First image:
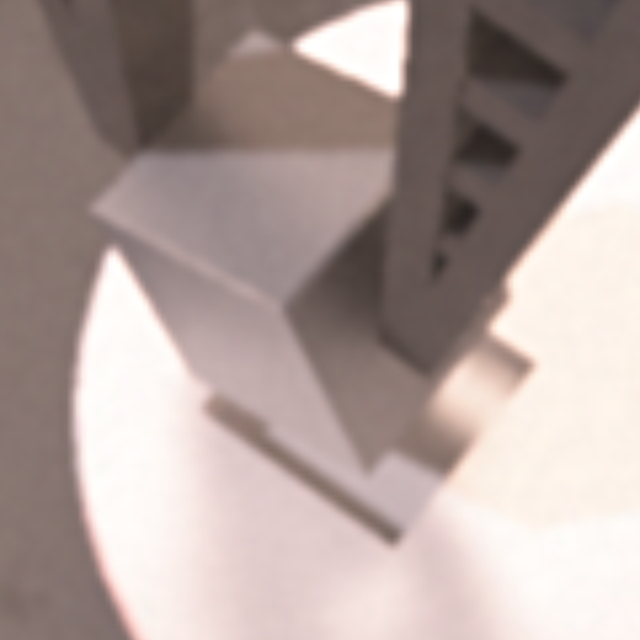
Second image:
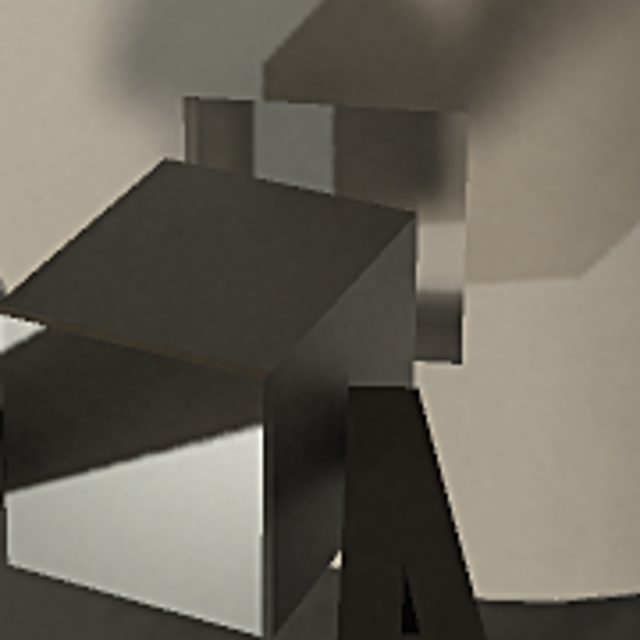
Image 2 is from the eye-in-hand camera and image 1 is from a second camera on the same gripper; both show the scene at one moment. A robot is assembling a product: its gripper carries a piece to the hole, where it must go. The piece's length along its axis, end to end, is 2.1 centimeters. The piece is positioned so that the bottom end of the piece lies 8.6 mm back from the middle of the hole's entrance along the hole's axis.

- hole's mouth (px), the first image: [369, 386]
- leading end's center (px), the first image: [351, 341]
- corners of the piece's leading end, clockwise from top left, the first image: [334, 211], [514, 302], [368, 482], [190, 379]
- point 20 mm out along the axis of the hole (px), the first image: [362, 278]
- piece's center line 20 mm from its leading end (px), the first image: [272, 174]
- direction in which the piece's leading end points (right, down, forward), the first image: [0.23, 0.51, 0.83]
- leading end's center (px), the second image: [291, 305]
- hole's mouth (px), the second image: [324, 232]
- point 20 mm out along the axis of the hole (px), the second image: [281, 395]
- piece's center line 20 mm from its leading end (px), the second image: [141, 464]
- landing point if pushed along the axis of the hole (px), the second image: [309, 239]
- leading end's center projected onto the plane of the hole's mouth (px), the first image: [354, 384]

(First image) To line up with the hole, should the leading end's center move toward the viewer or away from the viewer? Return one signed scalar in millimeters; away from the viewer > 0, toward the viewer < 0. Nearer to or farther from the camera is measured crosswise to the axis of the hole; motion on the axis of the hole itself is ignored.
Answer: -0.2

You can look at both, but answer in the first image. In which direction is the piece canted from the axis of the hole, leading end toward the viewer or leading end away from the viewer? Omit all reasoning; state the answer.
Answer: toward

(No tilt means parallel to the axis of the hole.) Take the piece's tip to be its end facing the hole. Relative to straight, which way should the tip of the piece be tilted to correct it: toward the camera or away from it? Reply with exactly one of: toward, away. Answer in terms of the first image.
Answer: away

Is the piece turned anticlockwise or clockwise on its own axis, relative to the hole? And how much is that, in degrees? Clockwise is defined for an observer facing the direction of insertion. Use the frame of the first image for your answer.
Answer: 0 degrees

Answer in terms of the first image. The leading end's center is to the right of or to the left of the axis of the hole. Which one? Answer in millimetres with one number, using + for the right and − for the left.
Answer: -1.1

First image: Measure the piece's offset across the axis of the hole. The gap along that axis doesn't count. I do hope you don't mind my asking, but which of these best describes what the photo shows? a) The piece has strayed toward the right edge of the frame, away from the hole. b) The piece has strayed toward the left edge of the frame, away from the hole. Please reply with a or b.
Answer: b

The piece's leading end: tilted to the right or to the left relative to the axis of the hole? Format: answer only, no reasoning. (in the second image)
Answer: right

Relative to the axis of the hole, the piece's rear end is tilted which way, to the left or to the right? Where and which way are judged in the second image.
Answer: left
